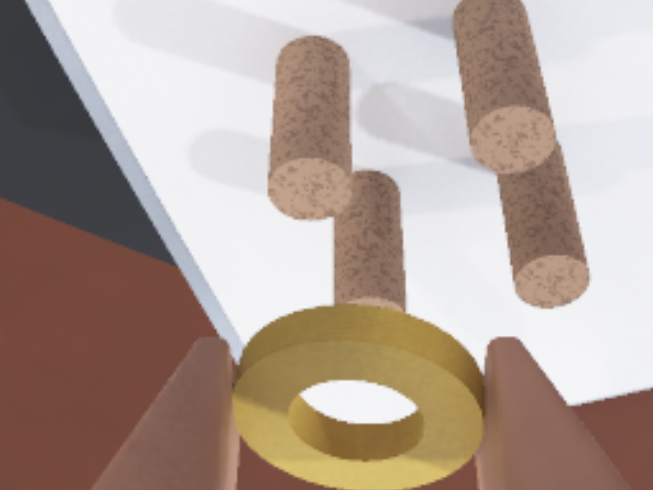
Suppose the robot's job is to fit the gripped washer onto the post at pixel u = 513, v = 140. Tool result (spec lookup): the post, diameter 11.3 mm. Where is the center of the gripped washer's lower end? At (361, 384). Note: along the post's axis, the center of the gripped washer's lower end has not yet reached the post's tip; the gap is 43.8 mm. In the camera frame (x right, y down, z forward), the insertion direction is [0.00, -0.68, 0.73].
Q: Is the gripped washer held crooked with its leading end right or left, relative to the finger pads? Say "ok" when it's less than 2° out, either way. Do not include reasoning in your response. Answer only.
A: Right

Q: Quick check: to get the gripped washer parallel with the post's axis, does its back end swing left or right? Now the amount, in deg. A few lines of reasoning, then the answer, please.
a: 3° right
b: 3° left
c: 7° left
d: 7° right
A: Leading end at (361, 384)
10 mm back along its center line: (350, 469)
If it were straight, that would be at (362, 469)
The difference has a component of 12.5 px left
At about 10.85 px/mm, that's 12.5 / 10.85 = 1.2 mm
Its back end leans asin(1.2 / 10) = 7° that way, so its leading end points right
Final answer: d

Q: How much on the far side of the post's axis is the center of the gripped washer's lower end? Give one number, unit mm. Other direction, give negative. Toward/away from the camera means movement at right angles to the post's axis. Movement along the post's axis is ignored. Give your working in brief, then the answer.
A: Leading end at (361, 384), post at (513, 140)
Gap along the axis ≈ 43.8 mm
Pushed straight on, it lands at (355, 109)
Its miss has a component of 47.4 px to the near side
Scale that way ≈ 6.17 px/mm
Offset = 47.4 / 6.17 = 7.7 mm
Final answer: -7.7
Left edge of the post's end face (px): (470, 145)
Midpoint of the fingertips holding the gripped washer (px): (357, 392)
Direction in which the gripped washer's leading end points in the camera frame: [0.11, -0.69, 0.71]
